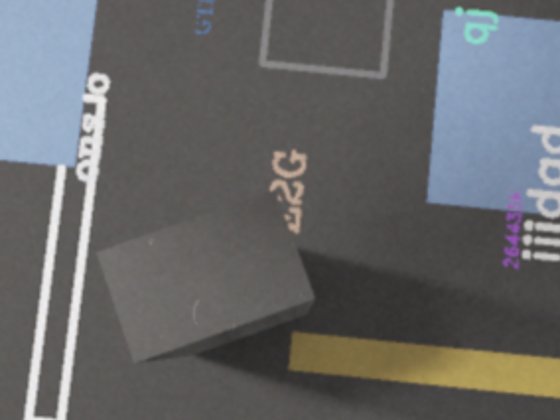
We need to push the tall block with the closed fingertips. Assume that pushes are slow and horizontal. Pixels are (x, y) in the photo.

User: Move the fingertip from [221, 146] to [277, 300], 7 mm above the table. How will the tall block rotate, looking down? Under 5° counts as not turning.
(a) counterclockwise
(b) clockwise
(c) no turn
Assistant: b

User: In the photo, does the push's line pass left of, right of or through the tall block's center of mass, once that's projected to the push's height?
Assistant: Right of it

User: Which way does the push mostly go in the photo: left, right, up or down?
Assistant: down
